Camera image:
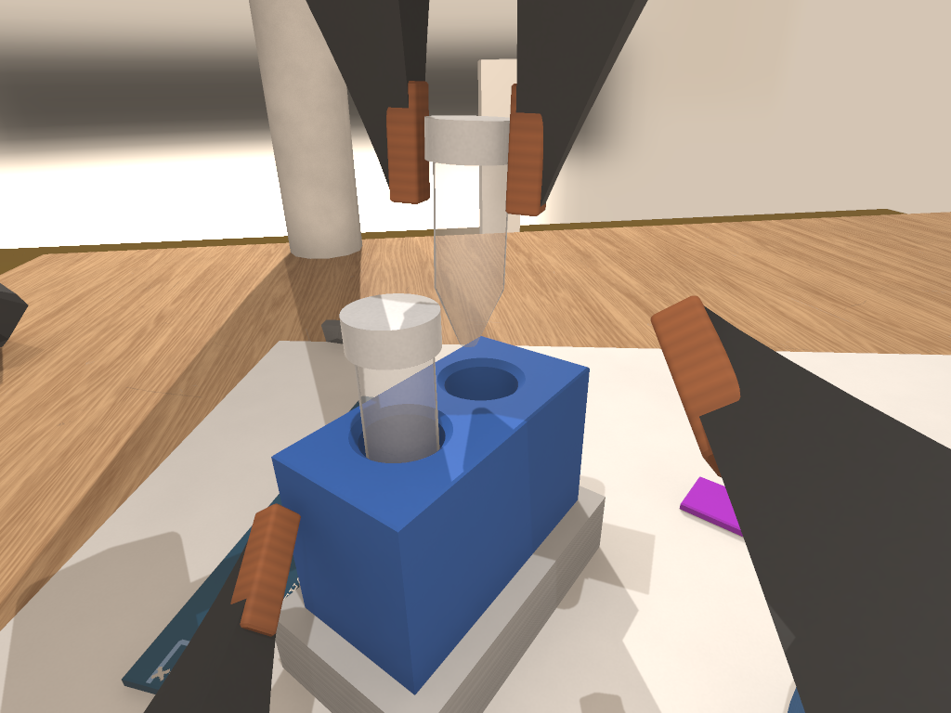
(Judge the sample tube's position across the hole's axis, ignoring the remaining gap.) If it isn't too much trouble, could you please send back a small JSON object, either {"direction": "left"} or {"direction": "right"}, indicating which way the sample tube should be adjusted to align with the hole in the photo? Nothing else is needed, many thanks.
{"direction": "right"}

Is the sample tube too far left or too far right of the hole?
left

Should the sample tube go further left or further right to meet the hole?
right

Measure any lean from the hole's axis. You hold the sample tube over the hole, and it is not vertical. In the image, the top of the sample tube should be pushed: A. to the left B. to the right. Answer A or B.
A

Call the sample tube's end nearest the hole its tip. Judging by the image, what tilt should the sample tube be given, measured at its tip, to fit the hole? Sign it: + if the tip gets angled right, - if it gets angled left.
2.2°

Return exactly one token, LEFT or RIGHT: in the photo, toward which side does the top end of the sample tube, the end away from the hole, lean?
RIGHT

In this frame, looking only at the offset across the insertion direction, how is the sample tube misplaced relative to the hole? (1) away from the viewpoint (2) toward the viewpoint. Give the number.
2

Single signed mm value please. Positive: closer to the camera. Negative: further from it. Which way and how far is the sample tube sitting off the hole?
3.0
